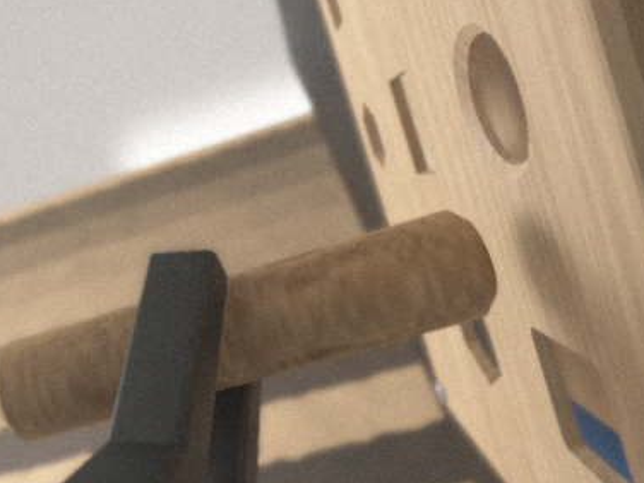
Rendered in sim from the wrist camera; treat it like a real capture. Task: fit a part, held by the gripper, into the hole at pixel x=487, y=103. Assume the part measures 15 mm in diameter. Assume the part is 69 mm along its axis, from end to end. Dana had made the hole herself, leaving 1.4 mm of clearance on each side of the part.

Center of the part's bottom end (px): (478, 258)
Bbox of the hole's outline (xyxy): [458, 36, 521, 168]
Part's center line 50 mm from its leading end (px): (129, 359)
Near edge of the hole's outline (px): (511, 86)
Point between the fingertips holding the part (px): (212, 307)
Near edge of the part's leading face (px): (491, 259)
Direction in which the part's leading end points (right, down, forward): [0.94, -0.30, -0.14]
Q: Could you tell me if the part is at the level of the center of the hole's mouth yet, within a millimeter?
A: No
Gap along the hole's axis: 6.5 mm
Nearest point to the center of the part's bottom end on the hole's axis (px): (437, 119)
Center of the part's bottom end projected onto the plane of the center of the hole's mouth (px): (527, 244)
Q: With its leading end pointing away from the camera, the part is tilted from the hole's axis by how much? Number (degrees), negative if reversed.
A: 0.0
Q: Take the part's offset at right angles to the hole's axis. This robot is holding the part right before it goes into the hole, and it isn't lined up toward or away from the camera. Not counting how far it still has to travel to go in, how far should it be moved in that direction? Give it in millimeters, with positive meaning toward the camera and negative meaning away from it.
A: +3.0 mm
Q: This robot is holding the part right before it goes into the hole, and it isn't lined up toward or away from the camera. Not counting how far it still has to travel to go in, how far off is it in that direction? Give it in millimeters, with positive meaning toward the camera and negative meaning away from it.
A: -3.0 mm
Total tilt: 0.0 deg
